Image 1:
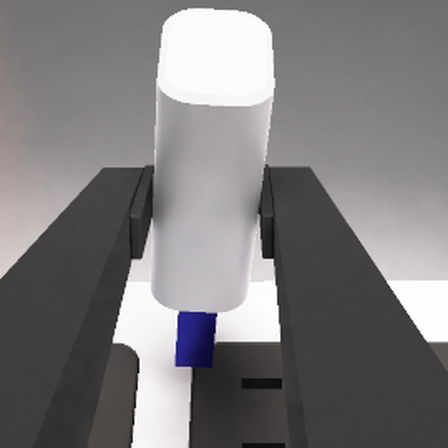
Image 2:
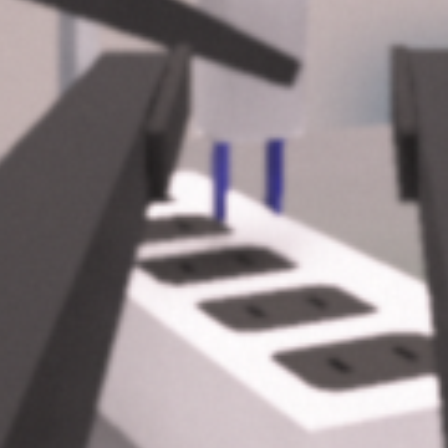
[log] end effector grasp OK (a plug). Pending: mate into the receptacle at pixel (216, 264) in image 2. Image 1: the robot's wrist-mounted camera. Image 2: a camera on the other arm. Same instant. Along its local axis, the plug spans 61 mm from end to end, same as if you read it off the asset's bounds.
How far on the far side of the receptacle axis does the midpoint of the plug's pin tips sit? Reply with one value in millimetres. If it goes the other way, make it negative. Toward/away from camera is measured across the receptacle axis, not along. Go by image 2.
+15
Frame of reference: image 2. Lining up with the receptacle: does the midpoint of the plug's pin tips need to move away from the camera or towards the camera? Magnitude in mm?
Towards, 15 mm
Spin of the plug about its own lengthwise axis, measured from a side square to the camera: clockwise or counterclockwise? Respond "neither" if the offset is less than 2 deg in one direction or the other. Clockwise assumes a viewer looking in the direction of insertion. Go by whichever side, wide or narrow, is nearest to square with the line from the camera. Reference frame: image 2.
Counterclockwise
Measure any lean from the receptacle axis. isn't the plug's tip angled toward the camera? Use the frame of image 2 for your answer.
no
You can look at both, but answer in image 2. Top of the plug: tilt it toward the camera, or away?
Away
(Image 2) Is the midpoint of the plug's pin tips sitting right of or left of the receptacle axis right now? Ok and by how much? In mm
Right, 6 mm
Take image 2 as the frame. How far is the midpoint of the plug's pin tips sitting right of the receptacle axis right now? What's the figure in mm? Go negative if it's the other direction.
+6
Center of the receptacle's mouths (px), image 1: (262, 415)
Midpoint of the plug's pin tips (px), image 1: (194, 335)
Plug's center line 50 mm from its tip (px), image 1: (212, 111)
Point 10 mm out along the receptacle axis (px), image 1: (263, 379)
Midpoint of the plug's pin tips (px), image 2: (246, 215)
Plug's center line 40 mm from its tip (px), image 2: (252, 33)
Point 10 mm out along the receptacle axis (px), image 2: (215, 216)
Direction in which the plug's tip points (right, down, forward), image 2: [-0.04, 0.99, 0.11]
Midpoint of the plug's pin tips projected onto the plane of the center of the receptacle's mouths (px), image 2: (246, 244)
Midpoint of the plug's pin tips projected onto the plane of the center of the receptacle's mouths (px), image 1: (195, 357)
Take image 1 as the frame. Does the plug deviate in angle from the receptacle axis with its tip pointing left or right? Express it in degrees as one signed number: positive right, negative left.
-5
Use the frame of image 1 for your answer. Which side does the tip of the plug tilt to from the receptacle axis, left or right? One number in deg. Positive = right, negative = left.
-5
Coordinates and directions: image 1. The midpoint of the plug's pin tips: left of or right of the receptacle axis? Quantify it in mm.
Left, 12 mm
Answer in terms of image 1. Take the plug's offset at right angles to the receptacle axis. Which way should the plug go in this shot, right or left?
It should go right.
